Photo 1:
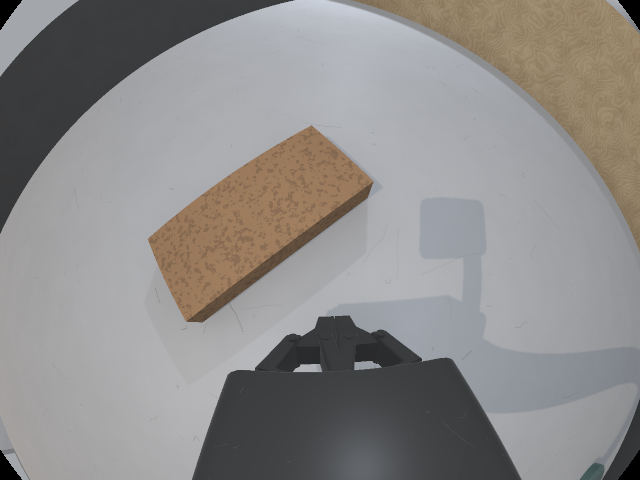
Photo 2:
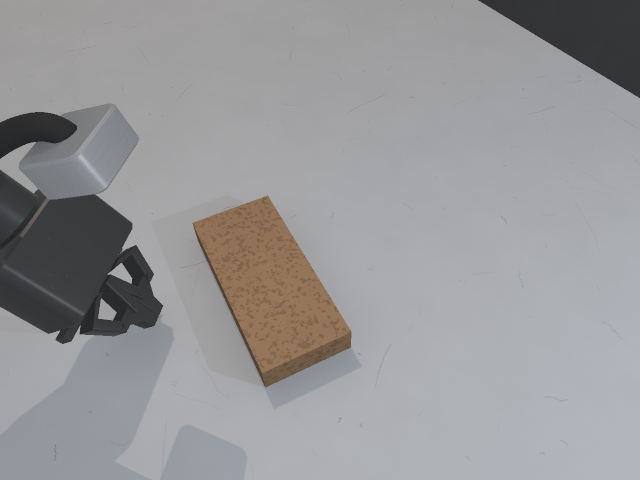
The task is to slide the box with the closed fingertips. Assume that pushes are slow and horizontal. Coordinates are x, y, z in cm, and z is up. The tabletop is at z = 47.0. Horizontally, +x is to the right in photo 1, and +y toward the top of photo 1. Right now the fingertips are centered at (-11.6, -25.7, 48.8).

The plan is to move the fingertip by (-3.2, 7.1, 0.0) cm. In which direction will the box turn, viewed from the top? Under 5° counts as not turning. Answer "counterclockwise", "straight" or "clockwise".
counterclockwise

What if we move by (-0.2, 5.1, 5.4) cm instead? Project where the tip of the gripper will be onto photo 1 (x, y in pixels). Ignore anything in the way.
(335, 187)

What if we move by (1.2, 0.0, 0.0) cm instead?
(356, 324)
